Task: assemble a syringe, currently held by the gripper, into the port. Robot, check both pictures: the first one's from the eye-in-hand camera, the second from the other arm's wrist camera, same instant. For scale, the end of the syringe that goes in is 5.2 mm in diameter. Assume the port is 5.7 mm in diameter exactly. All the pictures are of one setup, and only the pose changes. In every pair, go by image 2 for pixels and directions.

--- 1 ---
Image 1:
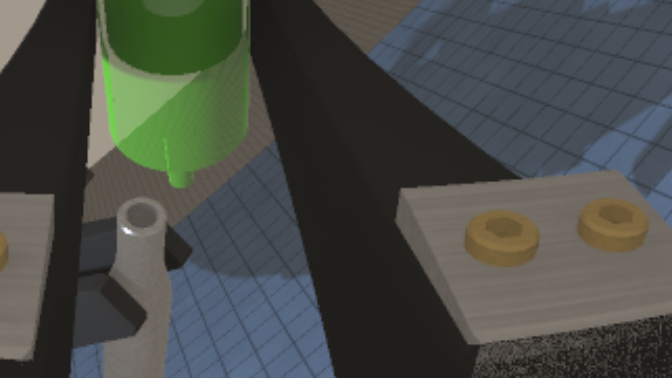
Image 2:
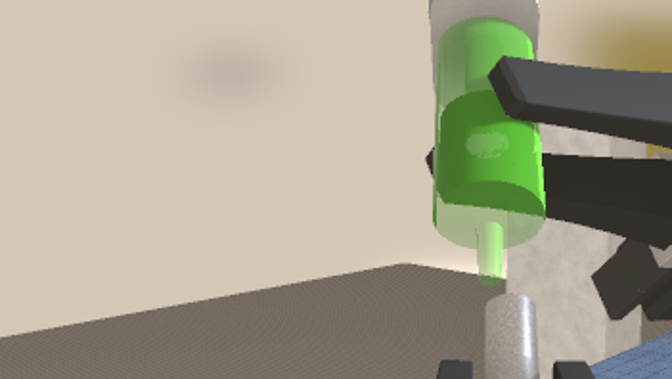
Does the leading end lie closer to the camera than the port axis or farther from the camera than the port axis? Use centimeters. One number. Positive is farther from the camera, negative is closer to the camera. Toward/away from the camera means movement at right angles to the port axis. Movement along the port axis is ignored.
0.53
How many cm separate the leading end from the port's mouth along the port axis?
1.05 cm

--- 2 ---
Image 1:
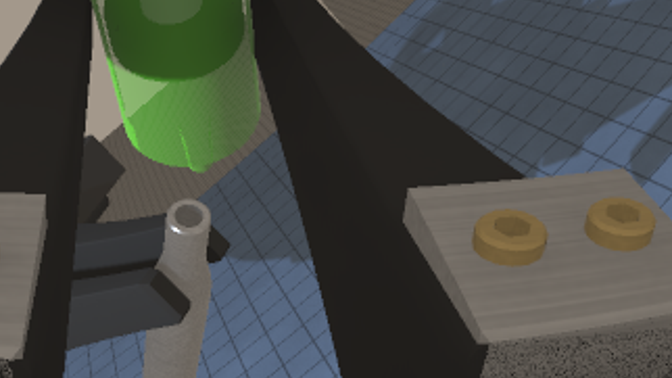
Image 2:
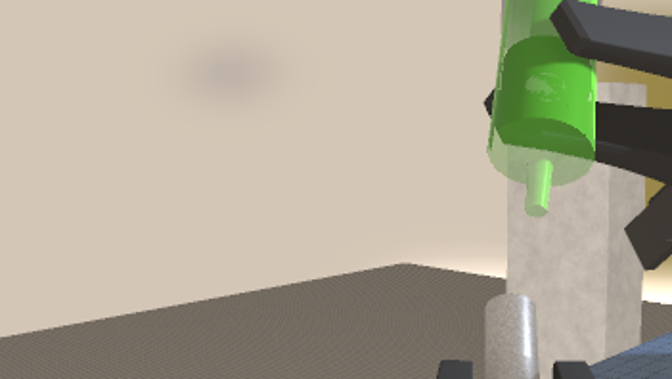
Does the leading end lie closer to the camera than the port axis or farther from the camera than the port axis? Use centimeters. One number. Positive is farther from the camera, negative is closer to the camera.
0.42
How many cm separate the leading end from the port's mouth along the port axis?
2.63 cm

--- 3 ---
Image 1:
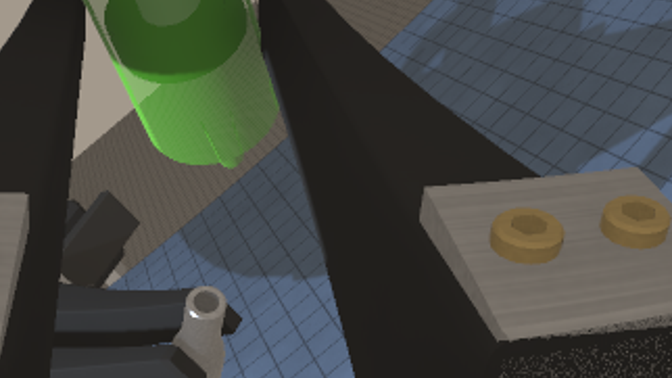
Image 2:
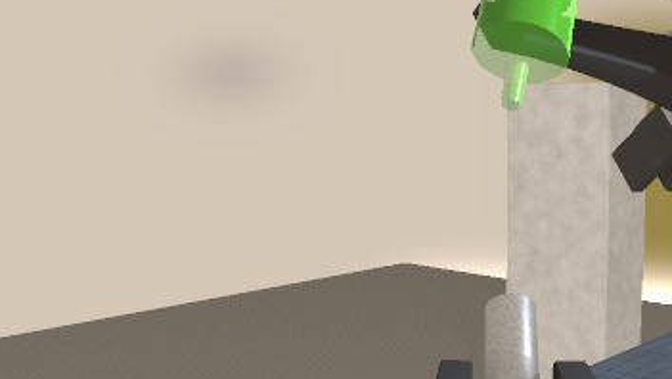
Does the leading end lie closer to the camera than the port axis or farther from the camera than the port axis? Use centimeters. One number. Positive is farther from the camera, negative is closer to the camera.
0.11
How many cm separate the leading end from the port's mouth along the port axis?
5.52 cm

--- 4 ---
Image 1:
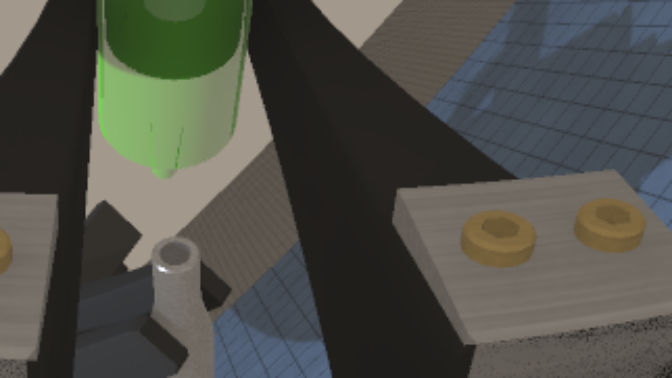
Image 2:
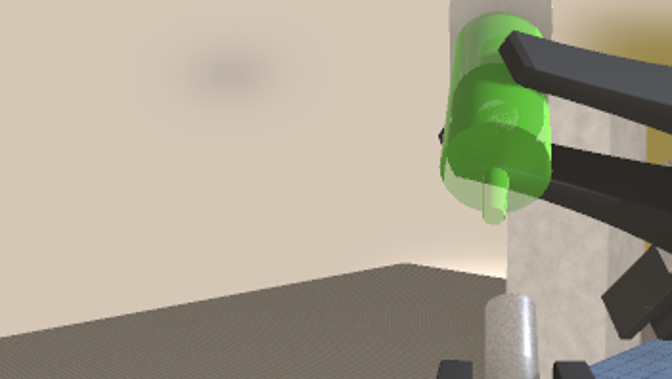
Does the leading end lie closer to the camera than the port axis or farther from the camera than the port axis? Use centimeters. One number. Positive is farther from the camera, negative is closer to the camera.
-0.29
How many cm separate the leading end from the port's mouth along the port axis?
1.87 cm
